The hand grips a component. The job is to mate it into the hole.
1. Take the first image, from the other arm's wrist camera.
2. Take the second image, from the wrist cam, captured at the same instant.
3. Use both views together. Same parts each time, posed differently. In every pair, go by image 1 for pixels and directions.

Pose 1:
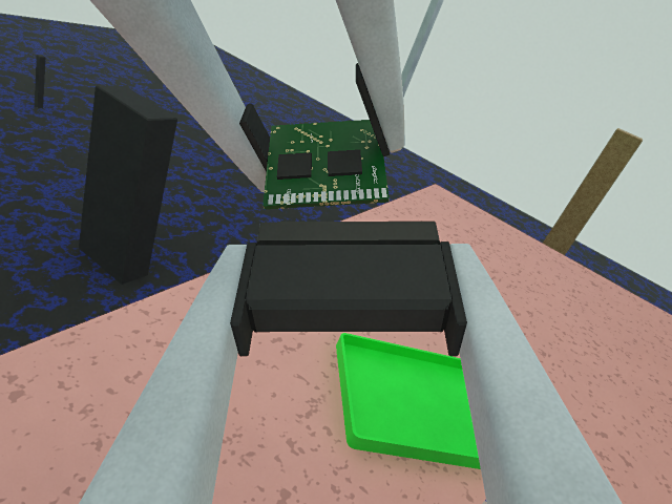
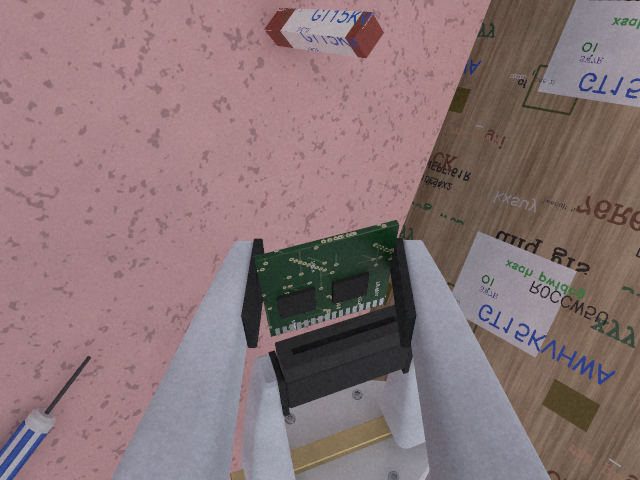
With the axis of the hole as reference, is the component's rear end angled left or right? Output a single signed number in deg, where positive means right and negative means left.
-2

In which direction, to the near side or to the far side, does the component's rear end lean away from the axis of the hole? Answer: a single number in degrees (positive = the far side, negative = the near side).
-6

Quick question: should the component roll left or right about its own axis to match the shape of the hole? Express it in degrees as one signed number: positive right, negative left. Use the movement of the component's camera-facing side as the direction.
2

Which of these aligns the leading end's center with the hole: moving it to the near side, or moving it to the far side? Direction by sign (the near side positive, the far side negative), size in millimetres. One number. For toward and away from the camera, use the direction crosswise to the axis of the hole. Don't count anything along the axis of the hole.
-0.2

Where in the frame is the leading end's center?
(325, 204)

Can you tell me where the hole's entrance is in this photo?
(347, 236)

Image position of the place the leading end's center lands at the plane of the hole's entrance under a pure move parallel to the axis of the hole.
(324, 235)

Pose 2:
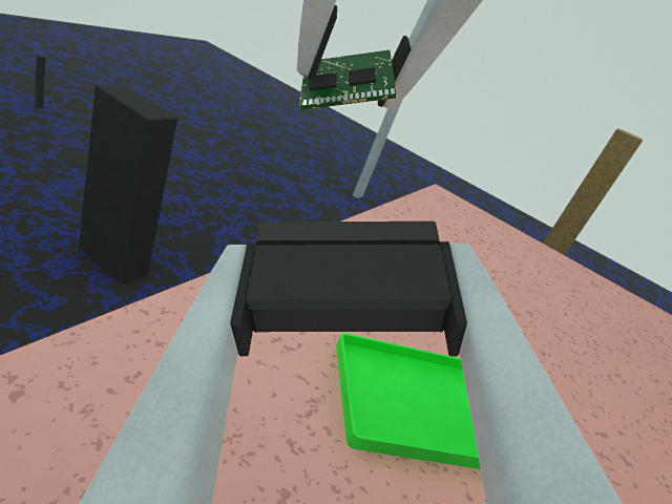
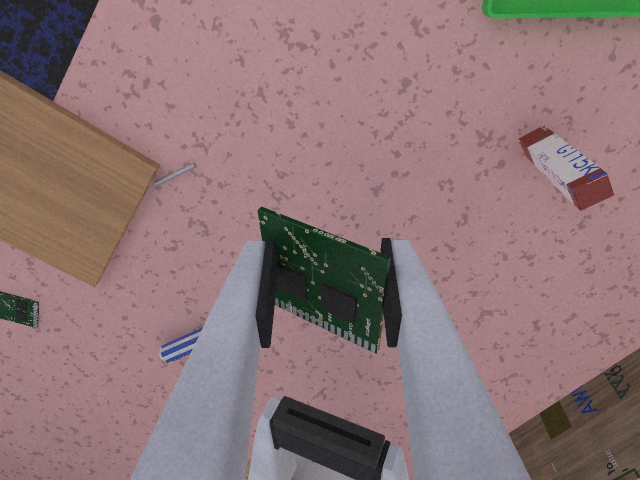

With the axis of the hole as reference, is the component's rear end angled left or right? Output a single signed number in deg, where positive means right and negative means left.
0

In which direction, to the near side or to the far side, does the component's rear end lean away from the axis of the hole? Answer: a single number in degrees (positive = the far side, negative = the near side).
-1

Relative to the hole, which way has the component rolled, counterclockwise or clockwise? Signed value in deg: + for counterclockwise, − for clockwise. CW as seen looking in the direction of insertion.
-7

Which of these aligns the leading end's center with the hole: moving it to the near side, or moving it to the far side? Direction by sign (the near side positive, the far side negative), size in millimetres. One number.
-2.2

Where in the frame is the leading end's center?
(347, 102)

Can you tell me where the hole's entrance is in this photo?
(347, 236)

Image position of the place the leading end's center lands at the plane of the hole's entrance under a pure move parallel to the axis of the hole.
(347, 229)
